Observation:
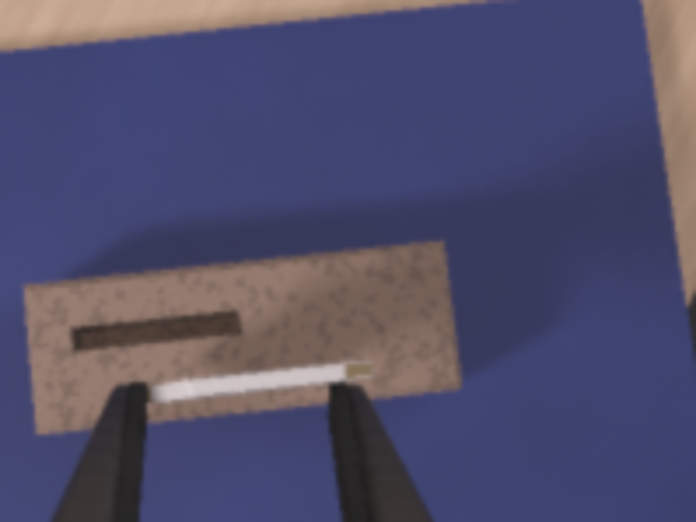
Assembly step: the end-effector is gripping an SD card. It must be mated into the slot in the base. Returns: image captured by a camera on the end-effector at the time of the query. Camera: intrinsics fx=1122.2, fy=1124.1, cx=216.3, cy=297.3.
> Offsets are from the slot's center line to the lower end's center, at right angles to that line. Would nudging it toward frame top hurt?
No
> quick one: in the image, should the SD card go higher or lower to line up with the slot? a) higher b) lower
a
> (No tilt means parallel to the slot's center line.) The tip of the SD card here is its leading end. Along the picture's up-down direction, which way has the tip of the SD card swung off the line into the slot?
Downward
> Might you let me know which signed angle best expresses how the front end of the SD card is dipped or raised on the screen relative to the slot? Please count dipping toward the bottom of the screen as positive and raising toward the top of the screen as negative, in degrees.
+2°
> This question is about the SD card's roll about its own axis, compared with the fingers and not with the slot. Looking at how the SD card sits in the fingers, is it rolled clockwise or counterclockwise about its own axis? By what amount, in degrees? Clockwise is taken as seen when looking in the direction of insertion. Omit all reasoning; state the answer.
7 degrees counterclockwise
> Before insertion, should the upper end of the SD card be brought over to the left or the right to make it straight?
left
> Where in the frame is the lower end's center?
(207,390)
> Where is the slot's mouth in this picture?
(156,330)
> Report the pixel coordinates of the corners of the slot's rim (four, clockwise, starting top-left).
(71,327), (238,309), (241,333), (73,351)
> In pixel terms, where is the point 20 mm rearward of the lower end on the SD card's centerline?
(251,383)
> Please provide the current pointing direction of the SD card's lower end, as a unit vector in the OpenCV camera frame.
[-0.29, 0.12, 0.95]
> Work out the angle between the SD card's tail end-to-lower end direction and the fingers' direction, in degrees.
42
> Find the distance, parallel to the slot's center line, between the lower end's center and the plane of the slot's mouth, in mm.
Unclear when looking along the axis: about 0 to 14 mm. A look from the side would settle it.
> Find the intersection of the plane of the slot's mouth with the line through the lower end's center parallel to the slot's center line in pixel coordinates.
(207,390)
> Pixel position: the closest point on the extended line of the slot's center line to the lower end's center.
(154,328)
